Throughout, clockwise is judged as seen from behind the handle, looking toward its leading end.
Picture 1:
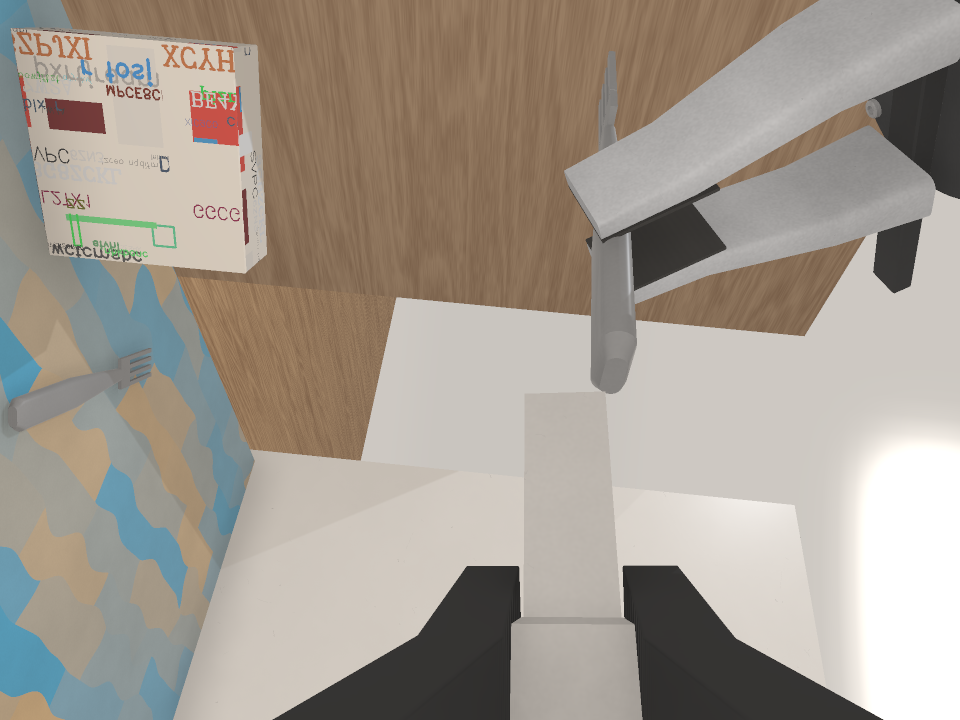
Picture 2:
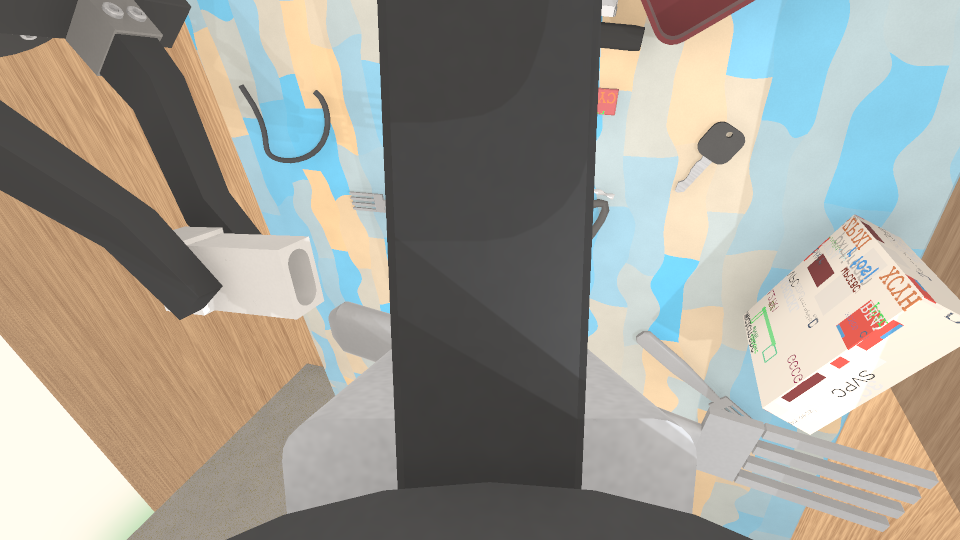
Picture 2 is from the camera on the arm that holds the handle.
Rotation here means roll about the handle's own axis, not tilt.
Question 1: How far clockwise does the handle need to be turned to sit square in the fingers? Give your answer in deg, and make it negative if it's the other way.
22
